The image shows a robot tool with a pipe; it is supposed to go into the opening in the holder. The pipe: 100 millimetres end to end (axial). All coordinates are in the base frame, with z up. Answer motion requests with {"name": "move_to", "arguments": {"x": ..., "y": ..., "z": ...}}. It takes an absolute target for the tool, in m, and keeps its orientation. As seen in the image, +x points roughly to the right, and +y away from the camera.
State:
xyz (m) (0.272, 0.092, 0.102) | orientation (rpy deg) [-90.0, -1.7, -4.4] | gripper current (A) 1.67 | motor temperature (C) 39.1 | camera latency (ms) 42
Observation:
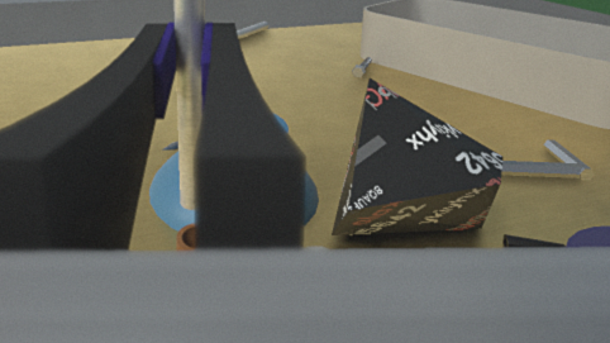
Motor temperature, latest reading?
39.1 C
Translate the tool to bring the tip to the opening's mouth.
{"name": "move_to", "arguments": {"x": 0.273, "y": 0.089, "z": 0.091}}
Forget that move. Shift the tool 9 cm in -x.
{"name": "move_to", "arguments": {"x": 0.182, "y": 0.092, "z": 0.102}}
